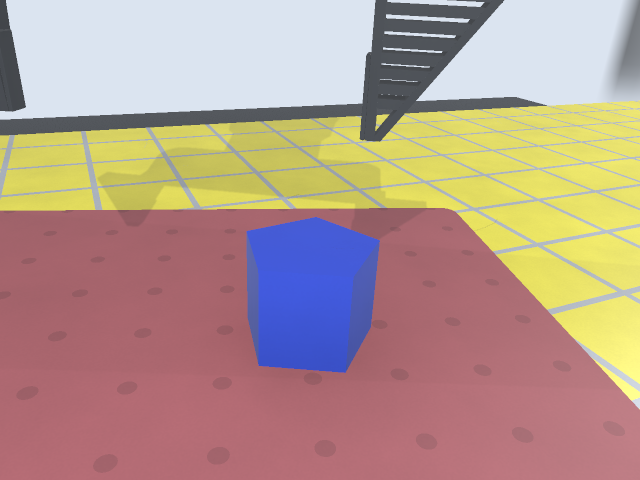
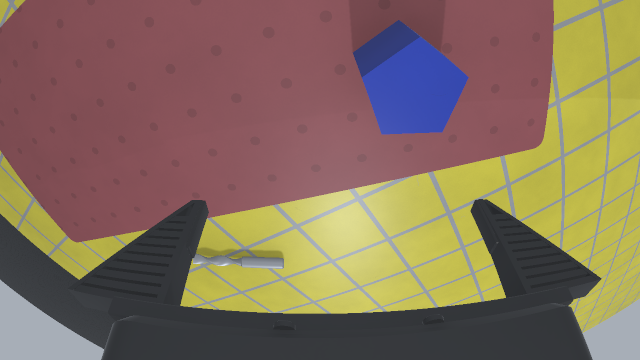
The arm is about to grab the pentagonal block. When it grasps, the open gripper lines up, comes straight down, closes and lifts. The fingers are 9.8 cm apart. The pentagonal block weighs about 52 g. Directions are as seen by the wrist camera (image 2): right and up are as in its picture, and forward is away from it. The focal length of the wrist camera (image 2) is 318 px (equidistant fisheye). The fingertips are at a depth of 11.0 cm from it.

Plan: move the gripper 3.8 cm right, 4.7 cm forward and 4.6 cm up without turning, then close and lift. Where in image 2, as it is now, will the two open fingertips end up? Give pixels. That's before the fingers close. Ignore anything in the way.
(315, 107) and (491, 115)

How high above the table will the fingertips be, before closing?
1.7 cm

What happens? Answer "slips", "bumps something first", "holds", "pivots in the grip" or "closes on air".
holds

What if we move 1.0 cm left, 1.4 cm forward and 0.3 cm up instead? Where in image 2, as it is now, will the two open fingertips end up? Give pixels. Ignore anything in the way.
(196, 195) and (435, 196)

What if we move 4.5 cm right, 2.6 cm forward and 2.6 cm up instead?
(330, 140) and (523, 146)

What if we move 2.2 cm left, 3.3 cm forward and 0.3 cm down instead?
(188, 206) and (397, 208)

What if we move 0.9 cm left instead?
(186, 205) and (452, 205)

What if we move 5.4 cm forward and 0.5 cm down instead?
(243, 208) and (426, 207)

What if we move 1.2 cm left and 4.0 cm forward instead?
(212, 199) and (412, 199)

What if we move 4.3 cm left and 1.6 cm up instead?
(113, 164) and (362, 162)

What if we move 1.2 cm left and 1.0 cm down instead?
(178, 231) and (442, 231)
